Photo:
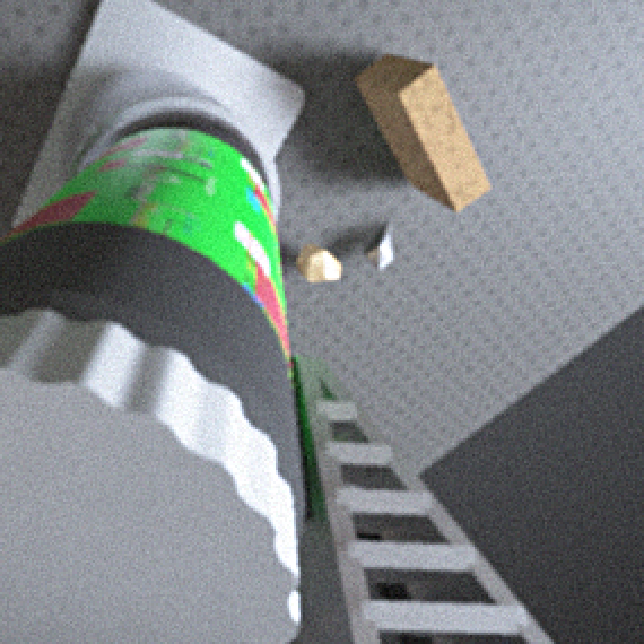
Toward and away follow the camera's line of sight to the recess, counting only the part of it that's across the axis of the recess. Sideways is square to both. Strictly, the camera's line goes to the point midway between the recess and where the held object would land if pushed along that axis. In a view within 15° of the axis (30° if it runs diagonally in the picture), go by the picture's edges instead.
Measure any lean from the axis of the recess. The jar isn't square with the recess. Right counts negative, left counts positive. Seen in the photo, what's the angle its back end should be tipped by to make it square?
-13°
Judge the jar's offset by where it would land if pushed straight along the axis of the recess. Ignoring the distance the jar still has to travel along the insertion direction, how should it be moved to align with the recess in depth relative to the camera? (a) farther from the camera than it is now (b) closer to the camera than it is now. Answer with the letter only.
a
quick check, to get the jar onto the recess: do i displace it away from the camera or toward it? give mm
away from the camera, 4.7 mm
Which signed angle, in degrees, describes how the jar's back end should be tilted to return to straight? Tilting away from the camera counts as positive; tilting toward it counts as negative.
+10°
